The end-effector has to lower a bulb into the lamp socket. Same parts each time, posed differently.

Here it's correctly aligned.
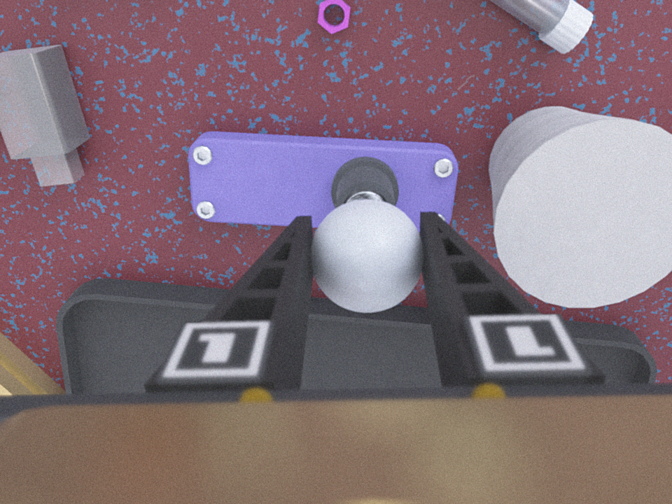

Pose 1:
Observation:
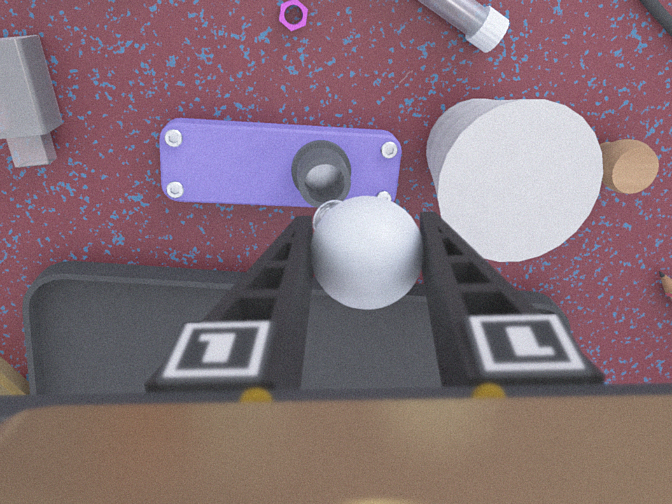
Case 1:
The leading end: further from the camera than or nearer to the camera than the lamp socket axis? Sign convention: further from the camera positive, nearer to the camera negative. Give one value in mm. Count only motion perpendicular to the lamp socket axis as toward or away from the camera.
2.6
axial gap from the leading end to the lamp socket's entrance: 30.3 mm

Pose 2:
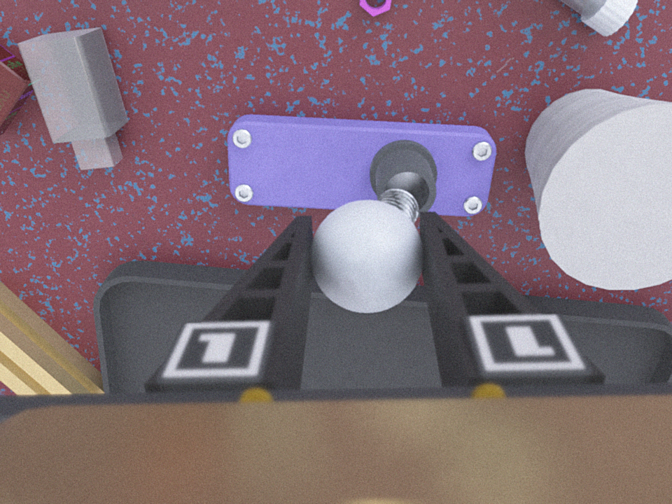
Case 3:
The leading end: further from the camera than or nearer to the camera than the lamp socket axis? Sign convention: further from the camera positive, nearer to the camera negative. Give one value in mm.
1.7
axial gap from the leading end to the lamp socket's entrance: 6.0 mm

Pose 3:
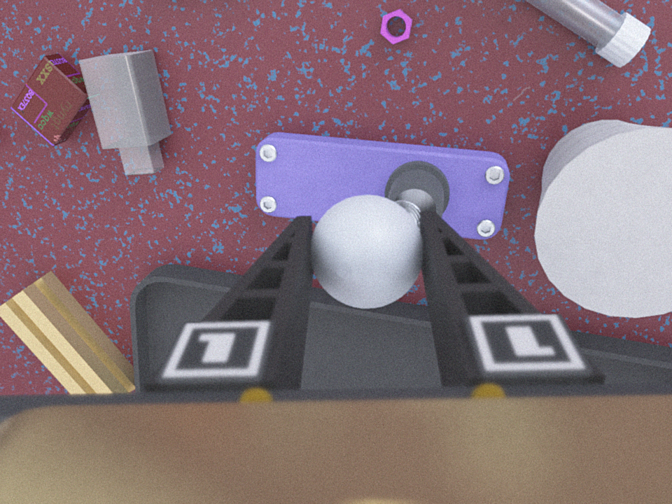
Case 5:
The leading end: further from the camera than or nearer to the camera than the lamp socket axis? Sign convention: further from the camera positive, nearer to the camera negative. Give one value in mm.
-0.5
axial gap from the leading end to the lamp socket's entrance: 12.5 mm

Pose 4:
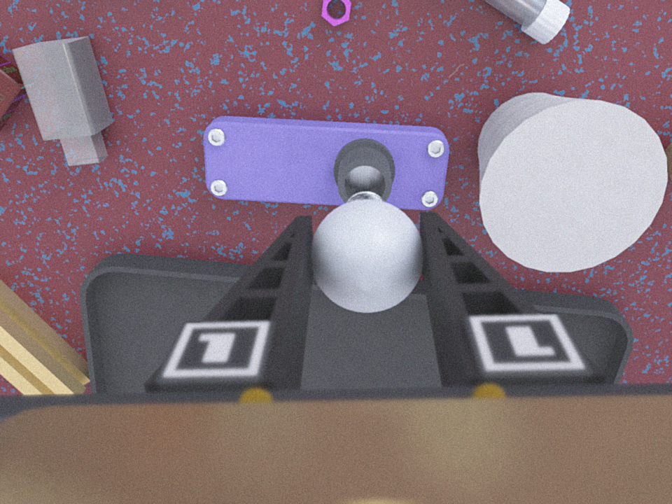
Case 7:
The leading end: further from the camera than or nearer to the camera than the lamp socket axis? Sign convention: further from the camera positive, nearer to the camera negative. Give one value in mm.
0.0
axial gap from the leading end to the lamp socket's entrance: 22.8 mm

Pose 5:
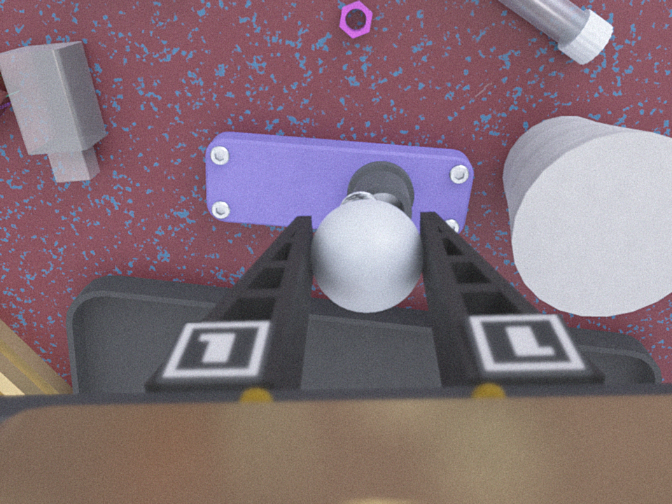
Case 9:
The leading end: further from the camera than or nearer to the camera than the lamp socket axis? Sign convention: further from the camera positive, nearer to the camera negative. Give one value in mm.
-2.1
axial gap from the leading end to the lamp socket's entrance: 1.2 mm

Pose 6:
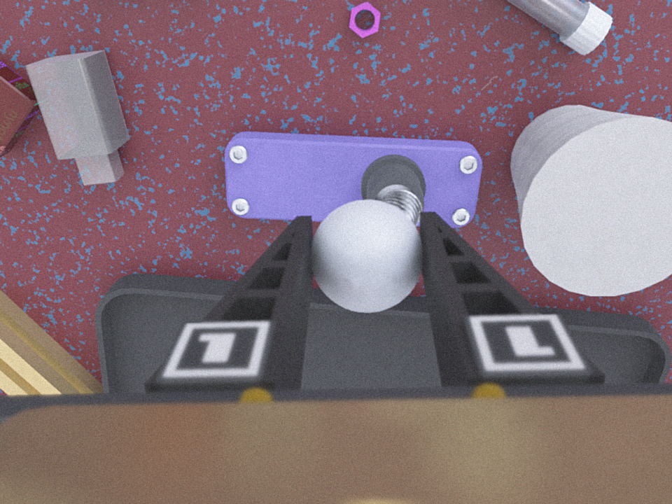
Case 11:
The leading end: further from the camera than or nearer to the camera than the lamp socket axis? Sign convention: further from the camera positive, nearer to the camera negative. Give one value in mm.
-3.7
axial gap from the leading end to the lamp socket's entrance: 12.2 mm

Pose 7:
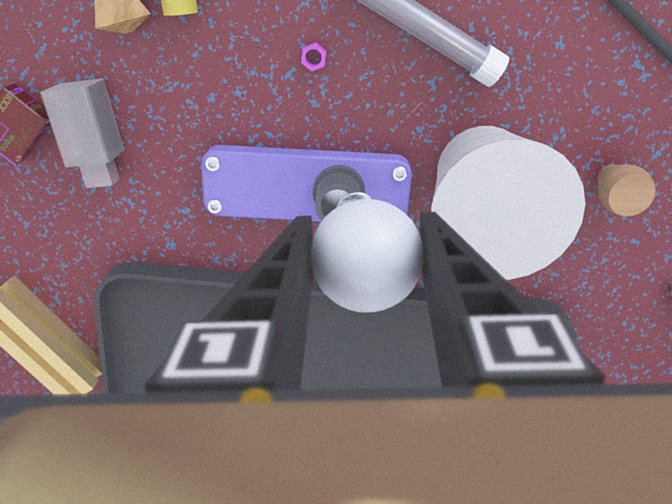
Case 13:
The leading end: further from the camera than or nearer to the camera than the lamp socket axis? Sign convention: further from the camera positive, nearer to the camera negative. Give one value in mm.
-20.9
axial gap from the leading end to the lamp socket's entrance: 54.9 mm
